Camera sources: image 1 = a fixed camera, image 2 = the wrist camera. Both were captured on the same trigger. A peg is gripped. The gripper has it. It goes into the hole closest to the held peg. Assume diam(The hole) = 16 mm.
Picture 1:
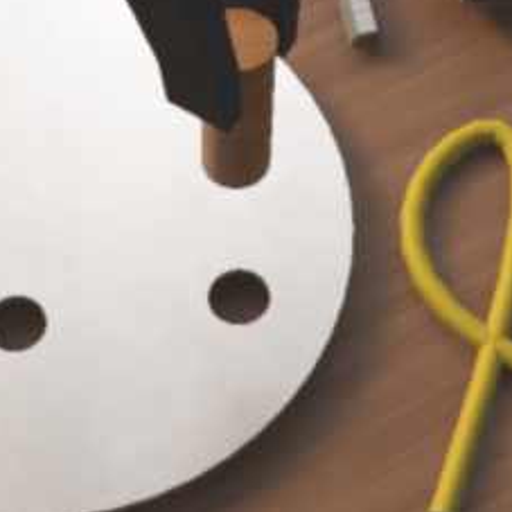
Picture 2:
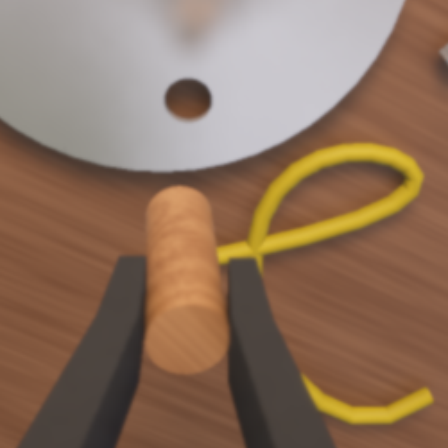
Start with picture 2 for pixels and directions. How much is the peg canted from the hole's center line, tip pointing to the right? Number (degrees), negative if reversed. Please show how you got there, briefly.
Tip at (178, 215)
30 mm back along its center line: (184, 293)
If it were straight, that would be at (172, 295)
The difference has a component of 11.5 px to the right
At about 4.93 px/mm, that's 11.5 / 4.93 = 2.3 mm
Its back end leans asin(2.3 / 30) = 4° that way, so its tip points to the left
Answer: -4
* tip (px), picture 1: (235, 160)
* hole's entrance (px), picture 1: (239, 296)
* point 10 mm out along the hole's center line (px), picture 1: (238, 278)
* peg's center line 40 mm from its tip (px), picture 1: (238, 50)
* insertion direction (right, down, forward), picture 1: [0.03, 0.42, 0.91]
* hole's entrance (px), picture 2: (188, 100)
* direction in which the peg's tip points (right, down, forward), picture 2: [-0.11, -0.33, 0.94]
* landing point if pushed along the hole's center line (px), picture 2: (187, 102)
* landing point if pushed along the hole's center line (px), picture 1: (241, 299)

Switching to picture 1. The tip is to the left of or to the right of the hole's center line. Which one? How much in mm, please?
right, 0.5 mm

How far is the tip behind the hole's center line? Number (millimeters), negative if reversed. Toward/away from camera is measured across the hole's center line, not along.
-0.7
